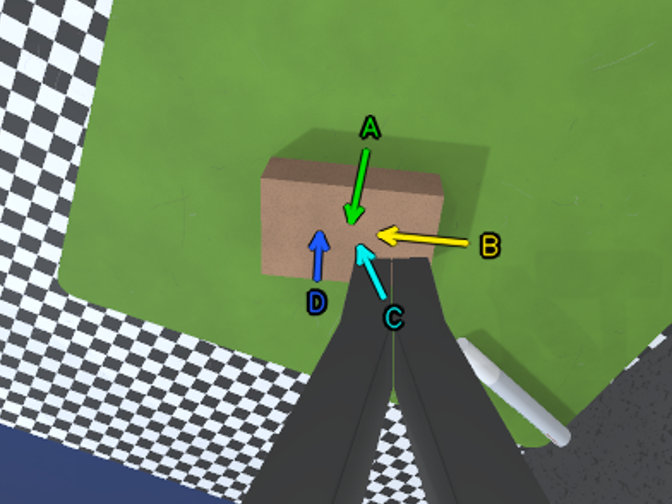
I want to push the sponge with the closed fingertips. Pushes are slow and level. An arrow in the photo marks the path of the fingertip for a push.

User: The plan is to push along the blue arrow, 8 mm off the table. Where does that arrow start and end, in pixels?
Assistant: From [317, 278] to [319, 234]

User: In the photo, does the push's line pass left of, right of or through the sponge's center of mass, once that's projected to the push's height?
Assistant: Left of it

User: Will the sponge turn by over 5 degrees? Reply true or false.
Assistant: true
